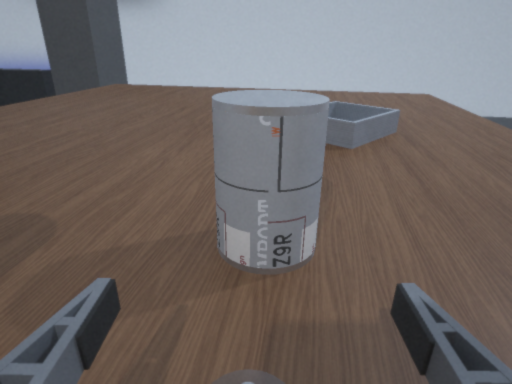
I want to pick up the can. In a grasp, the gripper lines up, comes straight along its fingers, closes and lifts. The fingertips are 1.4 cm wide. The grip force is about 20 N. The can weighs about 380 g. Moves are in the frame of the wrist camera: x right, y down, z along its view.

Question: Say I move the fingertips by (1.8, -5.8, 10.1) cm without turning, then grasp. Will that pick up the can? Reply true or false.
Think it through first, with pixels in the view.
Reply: Open fingertips: (206, 161) and (358, 163)
Their height above the table: 6.8 cm
Way in: clear.
The fingers overlap it by 3.2 cm from their tips.
Width at the pads: 7.2 cm
Once gripped, the pads press on it about 15° from head-on.
Weight: about 380 g
Center of mass: (268, 177)
The pads can hold that.
Answer: true

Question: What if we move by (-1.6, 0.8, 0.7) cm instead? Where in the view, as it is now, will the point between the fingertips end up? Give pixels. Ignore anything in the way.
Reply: (213, 311)

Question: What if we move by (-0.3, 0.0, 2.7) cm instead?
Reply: (248, 277)
